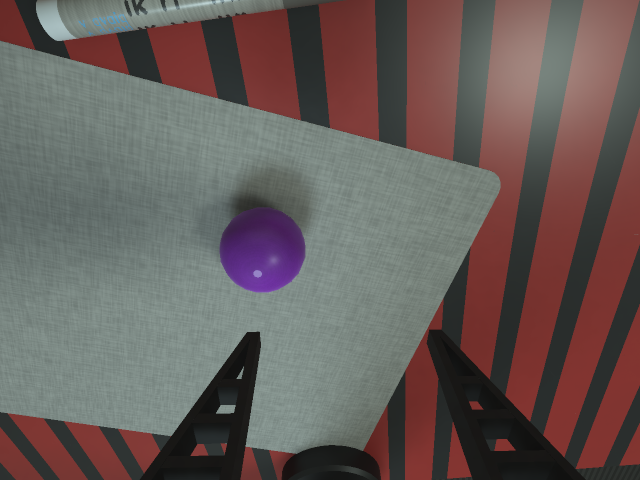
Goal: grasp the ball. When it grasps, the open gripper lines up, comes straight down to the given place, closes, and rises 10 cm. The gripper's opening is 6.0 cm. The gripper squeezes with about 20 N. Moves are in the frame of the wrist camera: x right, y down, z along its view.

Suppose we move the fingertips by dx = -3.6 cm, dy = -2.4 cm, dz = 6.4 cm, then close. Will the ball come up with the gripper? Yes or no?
Yes
